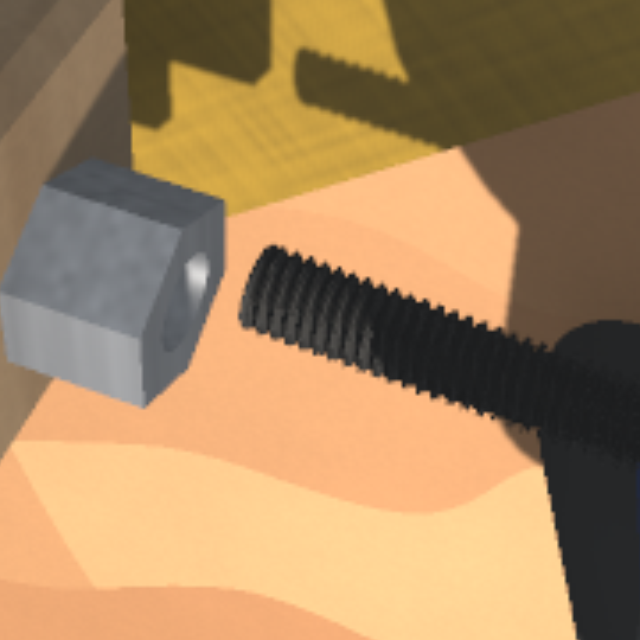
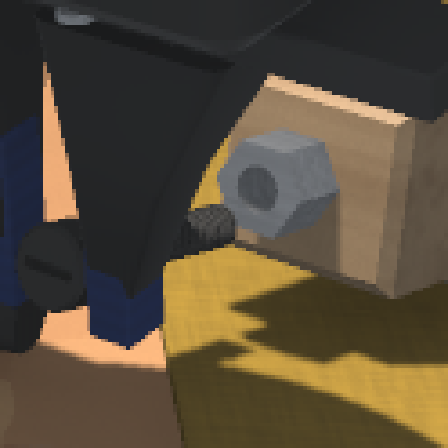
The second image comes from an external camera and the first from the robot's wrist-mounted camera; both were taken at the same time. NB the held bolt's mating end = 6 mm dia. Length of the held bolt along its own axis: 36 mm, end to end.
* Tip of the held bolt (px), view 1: (256, 284)
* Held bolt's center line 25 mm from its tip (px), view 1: (614, 416)
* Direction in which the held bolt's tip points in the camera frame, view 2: [0.60, -0.08, 0.79]
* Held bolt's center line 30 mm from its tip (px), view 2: (78, 260)
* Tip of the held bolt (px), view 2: (220, 224)
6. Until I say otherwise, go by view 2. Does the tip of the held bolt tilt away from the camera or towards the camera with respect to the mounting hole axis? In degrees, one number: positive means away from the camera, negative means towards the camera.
-1
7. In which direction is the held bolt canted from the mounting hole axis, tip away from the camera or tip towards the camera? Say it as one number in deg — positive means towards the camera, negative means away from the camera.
1
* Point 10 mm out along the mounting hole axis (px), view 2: (213, 202)
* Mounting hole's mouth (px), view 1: (185, 301)
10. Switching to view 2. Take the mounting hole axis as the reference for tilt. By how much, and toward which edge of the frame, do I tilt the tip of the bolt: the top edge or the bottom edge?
2° toward the top edge
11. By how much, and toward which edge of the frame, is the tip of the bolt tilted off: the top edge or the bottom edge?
2° toward the bottom edge
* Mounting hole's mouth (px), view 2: (257, 189)
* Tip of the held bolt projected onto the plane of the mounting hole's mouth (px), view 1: (223, 273)
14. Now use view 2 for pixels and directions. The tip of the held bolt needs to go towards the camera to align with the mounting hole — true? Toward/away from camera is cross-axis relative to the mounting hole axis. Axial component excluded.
Yes
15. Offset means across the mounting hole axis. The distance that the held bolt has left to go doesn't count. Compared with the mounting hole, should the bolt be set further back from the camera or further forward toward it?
Further forward
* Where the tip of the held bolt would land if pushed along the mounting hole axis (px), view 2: (231, 221)
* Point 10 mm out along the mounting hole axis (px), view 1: (331, 350)
